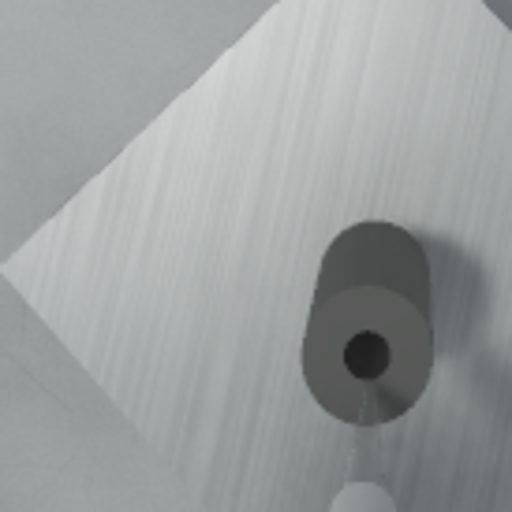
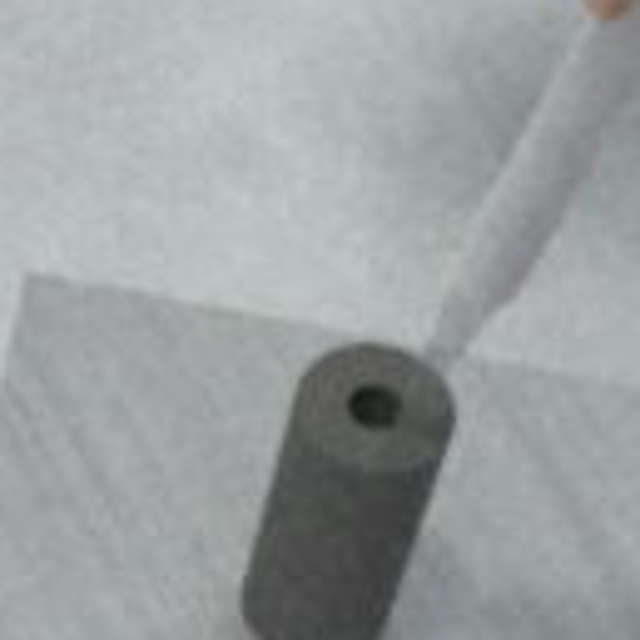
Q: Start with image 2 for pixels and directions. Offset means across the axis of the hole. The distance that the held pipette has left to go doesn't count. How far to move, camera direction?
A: 1.8 mm away from the camera.
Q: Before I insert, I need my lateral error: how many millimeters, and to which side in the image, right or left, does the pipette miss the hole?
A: 3.4 mm, right
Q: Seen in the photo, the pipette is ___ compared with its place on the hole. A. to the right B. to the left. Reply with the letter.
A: A
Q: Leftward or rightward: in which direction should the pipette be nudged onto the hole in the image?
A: Leftward
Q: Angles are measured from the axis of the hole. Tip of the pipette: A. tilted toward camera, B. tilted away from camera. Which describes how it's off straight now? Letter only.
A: B
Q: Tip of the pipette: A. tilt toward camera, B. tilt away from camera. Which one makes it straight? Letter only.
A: A
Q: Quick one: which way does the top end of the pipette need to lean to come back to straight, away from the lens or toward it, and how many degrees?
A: Away from the lens, 5°
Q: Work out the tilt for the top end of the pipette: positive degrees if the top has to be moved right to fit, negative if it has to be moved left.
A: -7°
